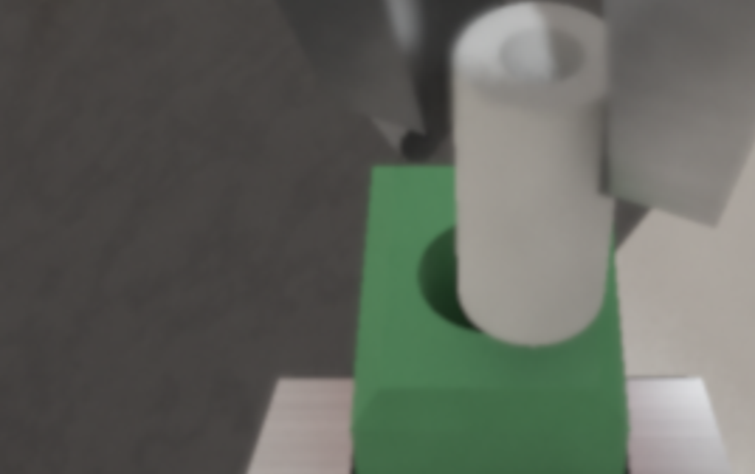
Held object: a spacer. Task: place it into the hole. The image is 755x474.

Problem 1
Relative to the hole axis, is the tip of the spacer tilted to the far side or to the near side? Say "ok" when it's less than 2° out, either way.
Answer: ok

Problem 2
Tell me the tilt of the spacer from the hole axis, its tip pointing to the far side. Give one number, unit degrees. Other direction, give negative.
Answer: 0
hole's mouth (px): (492, 273)
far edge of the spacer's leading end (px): (531, 233)
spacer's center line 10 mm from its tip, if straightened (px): (535, 180)
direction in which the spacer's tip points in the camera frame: [0.00, 0.66, 0.75]
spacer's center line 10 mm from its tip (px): (536, 179)
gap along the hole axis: 2 mm

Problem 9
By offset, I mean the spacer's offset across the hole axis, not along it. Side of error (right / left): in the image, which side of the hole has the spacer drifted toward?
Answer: Right

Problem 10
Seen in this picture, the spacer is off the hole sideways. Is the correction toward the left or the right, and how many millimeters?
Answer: Toward the left, 3 mm
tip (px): (531, 286)
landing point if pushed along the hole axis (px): (530, 305)
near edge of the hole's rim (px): (489, 333)
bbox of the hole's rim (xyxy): [417, 218, 566, 333]

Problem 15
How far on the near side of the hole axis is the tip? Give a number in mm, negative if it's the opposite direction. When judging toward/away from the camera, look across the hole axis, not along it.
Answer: +3

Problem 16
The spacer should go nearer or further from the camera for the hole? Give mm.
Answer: Further, 3 mm.
